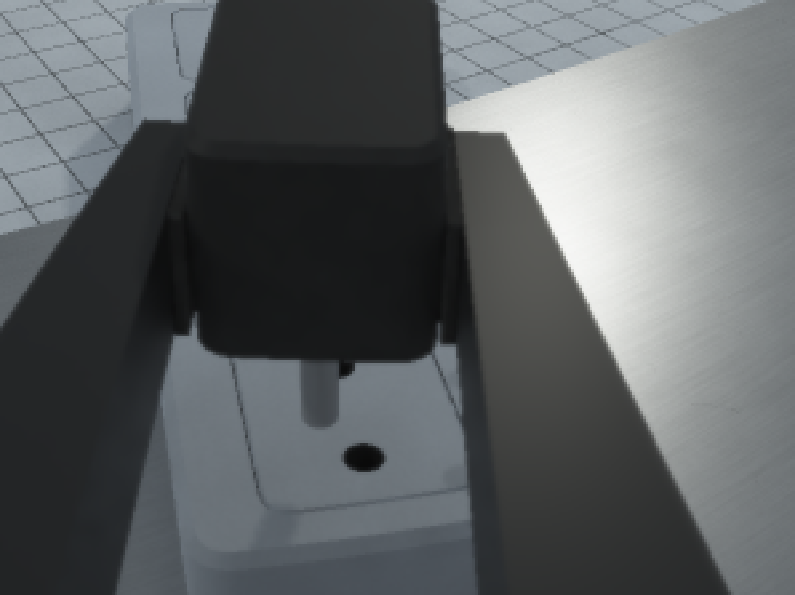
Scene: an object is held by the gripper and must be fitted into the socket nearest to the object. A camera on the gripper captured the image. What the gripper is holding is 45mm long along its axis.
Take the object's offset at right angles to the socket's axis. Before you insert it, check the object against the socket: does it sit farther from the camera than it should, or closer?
Closer

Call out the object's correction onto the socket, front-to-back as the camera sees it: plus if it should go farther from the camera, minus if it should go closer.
+6.6 mm

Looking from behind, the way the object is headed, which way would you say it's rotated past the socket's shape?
Clockwise.

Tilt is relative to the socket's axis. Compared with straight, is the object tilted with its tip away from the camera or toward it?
It's tilted with its tip away from the camera.

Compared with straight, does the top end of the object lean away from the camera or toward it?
toward

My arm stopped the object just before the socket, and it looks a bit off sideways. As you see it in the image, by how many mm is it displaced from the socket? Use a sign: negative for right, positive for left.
+3.4 mm

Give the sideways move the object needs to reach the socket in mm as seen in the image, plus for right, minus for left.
+3.4 mm
